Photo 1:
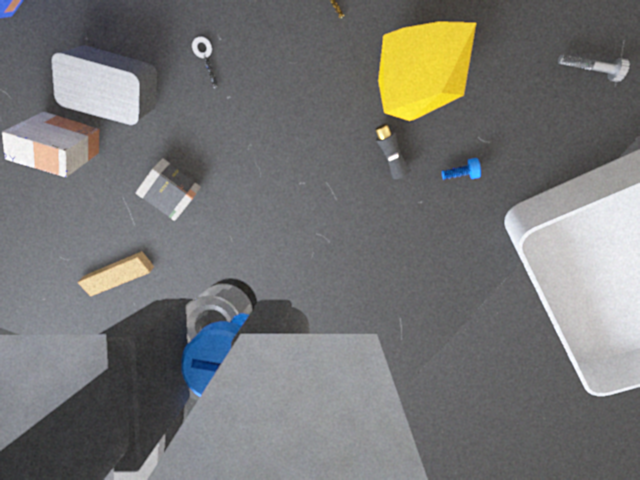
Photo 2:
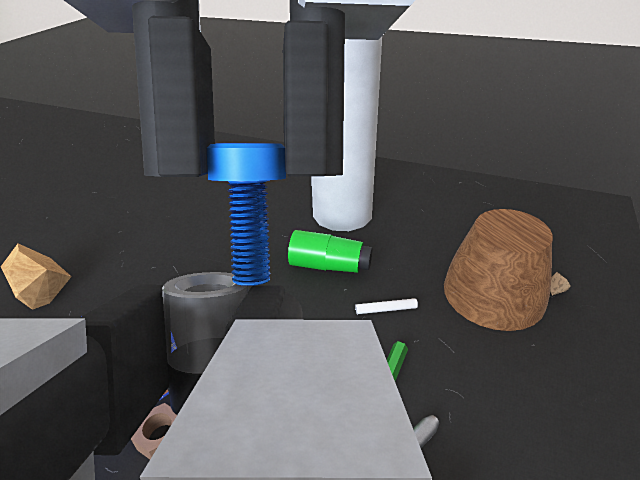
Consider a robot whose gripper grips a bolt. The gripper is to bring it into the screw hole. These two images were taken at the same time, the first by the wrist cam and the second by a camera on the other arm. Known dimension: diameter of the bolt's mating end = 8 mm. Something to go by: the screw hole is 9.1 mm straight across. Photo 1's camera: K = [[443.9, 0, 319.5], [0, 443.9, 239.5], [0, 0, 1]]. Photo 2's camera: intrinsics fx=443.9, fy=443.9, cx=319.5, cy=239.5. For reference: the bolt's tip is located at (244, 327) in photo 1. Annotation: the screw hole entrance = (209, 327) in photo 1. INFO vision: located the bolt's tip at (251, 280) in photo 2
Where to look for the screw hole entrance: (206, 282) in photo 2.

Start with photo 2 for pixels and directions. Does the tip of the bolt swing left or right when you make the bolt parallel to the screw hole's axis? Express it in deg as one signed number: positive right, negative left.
0
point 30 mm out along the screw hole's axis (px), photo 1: (168, 371)
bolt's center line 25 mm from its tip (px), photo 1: (220, 362)
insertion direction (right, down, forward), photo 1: [0.02, -0.10, 1.00]
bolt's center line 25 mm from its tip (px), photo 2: (246, 157)
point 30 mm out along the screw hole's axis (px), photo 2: (198, 132)
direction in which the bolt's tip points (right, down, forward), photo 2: [0.01, 0.98, 0.20]
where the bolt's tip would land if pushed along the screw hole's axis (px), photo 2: (251, 281)
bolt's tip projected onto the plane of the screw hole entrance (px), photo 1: (244, 327)
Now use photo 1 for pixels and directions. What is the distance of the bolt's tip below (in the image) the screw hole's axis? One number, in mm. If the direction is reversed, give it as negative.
-0.2
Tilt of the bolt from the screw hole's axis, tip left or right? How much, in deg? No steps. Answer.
0°
